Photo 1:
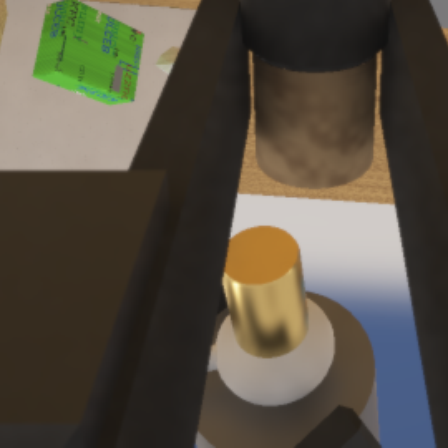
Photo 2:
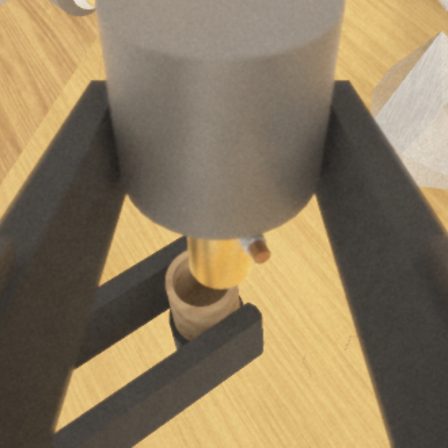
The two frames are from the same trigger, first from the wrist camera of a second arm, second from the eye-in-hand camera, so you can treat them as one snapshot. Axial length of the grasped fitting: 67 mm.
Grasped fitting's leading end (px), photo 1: (259, 253)
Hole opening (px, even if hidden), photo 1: (314, 154)
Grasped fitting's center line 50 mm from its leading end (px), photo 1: (288, 422)
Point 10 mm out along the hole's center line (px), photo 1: (314, 205)
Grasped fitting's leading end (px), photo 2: (220, 263)
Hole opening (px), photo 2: (201, 279)
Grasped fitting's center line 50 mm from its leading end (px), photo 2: (220, 82)
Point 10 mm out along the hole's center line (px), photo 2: (198, 259)
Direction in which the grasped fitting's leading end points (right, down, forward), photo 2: [-0.01, 0.77, 0.64]
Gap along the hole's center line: 21.0 mm
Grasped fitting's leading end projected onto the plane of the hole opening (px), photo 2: (224, 305)
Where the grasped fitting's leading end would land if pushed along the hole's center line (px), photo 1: (255, 150)
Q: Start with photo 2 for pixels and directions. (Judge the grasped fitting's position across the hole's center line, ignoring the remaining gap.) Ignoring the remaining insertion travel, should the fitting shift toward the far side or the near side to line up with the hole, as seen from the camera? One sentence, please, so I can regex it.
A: It should shift toward the far side.
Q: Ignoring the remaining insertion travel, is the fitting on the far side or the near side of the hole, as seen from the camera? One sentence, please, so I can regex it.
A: It is on the near side.
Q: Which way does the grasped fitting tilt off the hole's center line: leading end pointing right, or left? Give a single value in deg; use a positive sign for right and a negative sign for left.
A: -3.8
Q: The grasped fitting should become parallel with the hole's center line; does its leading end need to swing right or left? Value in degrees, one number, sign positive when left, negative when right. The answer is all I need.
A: -3.8
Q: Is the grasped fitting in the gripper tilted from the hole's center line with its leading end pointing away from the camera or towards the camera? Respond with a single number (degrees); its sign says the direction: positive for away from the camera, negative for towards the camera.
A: -7.3
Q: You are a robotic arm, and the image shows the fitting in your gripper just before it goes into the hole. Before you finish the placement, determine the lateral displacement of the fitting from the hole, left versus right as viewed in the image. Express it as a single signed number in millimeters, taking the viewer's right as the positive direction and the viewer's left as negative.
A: +5.0 mm
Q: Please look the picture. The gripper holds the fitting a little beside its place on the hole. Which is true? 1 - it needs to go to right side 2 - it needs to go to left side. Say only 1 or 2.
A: 2
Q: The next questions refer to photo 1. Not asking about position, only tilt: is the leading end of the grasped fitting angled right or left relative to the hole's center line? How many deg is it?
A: Left, 5.2°
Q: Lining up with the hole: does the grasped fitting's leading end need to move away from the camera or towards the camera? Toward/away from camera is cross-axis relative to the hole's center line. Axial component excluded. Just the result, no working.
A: Towards
